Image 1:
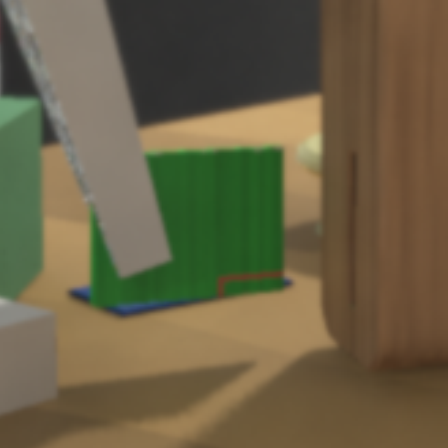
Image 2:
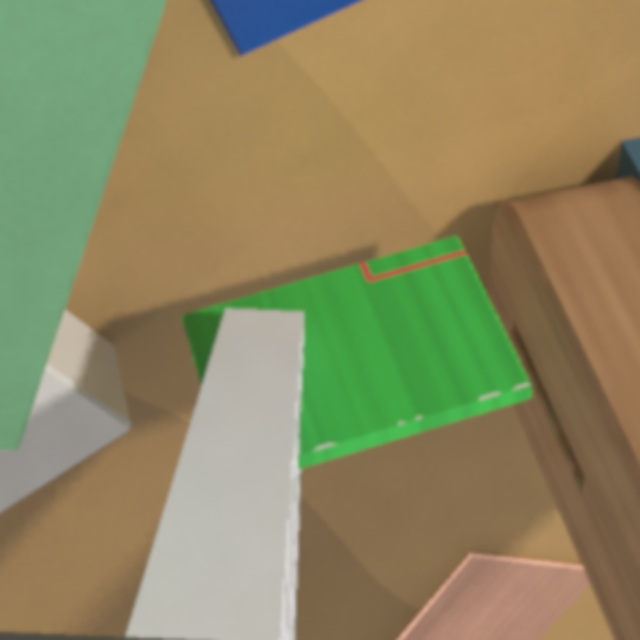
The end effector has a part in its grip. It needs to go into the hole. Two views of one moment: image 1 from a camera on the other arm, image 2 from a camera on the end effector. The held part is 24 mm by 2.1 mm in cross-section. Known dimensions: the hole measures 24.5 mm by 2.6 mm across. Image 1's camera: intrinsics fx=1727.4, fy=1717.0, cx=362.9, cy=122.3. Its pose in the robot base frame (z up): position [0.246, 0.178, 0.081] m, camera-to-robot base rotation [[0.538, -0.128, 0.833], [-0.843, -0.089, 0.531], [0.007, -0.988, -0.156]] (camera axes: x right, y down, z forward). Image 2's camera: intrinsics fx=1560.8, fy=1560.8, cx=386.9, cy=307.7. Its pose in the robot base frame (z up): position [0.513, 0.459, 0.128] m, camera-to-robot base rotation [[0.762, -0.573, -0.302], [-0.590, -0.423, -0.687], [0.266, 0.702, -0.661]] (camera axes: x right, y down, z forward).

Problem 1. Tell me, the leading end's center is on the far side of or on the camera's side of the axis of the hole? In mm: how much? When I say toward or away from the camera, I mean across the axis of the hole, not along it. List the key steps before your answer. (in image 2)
Image 2: leading end at (493, 312), hole at (544, 399)
Image 1: leading end at (281, 218), hole at (352, 230)
Let g be the gap along the axis, d the offset away from image 2's camera, and s the offset downward in image 2
s ≈ -10.6 mm
In image 2 it looks 3.3 mm out along the axis: 0.97 g + 0.26 d + 0.01 s = 3.3
In image 1 it looks -2.8 mm across the axis (down is positive): 0.79 d - 0.61 s = -2.8
Solving: g = 6.7 mm, d = -11.7 mm
Answer: 11.7 mm to the camera's side
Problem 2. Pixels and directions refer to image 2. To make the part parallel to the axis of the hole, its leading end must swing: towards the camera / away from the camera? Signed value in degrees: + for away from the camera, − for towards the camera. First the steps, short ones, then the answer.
Leading end at (493, 312)
20 mm back along its center line: (314, 365)
If it were straight, that would be at (311, 350)
The difference has a component of 1.5 px away from the camera
At about 1.22 px/mm, that's 1.5 / 1.22 = 1.2 mm
Its rear end leans asin(1.2 / 20) = 3° that way, so its leading end points towards the camera
Answer: 3
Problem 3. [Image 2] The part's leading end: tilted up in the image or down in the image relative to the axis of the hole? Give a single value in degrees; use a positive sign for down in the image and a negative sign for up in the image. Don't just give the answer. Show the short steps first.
Leading end at (493, 312)
20 mm back along its center line: (314, 365)
If it were straight, that would be at (311, 350)
The difference has a component of 15.3 px down in the image
At about 9.5 px/mm, that's 15.3 / 9.5 = 1.6 mm
Its rear end leans asin(1.6 / 20) = 5° that way, so its leading end points up in the image
Answer: -5
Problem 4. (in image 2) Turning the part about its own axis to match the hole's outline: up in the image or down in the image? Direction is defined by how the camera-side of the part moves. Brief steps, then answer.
Across its leading end, its midline runs from (458, 241) to (532, 391)
Matched to the hole, that would run from (457, 237) to (532, 394)
So it's rolled about 3° up in the image
Answer: Down
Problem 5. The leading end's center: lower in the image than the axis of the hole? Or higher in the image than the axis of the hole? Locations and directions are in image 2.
Higher
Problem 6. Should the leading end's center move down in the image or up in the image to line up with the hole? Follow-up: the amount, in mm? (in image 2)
10.6 mm down
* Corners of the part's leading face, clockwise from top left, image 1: (279, 145), (284, 146), (283, 291), (278, 289)
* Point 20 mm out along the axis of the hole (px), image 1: (228, 239)
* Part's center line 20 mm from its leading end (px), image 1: (165, 226)
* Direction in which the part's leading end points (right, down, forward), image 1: [0.90, -0.04, 0.43]
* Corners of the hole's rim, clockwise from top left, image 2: (511, 316), (582, 474), (580, 489), (510, 331)
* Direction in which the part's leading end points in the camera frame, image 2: [0.95, -0.28, 0.12]
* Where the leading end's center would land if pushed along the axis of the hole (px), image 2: (551, 300)
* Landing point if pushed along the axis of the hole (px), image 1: (320, 215)
